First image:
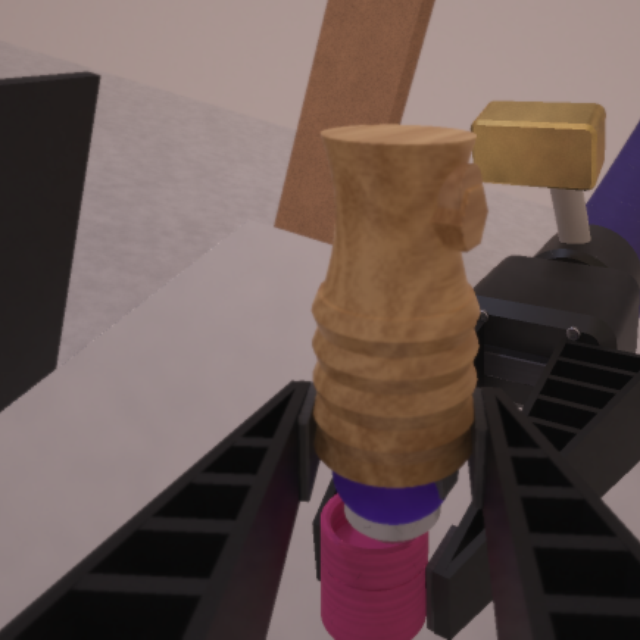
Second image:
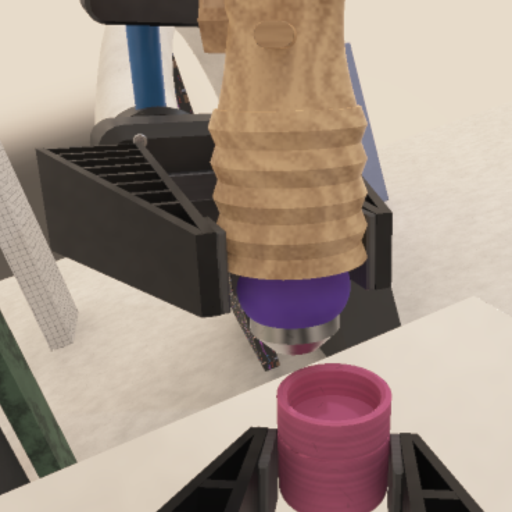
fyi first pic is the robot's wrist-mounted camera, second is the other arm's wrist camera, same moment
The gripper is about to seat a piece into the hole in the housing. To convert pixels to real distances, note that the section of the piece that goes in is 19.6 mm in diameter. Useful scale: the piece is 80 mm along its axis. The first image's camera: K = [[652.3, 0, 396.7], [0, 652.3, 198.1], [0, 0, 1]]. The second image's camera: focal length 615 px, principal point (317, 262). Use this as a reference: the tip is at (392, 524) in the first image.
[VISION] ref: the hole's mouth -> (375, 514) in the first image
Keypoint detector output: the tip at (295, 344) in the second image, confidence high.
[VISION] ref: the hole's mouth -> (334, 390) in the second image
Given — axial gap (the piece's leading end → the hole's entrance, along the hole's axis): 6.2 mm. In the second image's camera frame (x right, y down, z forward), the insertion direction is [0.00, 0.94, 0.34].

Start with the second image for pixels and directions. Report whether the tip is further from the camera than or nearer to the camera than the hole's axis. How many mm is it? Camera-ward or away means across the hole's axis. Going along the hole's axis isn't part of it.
further, 9.0 mm

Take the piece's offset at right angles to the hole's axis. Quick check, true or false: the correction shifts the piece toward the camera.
True

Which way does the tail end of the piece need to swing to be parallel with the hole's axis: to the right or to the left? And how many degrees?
right, 1°

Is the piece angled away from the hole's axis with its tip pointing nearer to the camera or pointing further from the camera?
nearer

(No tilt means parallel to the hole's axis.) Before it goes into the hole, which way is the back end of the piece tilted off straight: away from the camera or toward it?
The back end is tilted 3° away from the camera.
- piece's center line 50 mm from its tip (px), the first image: (396, 294)
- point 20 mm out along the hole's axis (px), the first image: (376, 432)
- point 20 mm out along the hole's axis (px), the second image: (334, 303)
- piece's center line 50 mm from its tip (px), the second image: (287, 112)
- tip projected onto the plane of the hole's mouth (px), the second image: (295, 369)
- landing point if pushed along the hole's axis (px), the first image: (391, 551)

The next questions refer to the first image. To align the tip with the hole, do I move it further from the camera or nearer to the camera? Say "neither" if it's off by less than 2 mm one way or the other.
further

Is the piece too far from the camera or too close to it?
Too close to the camera, by 11.7 mm.

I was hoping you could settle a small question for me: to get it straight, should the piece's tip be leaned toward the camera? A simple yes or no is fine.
Yes
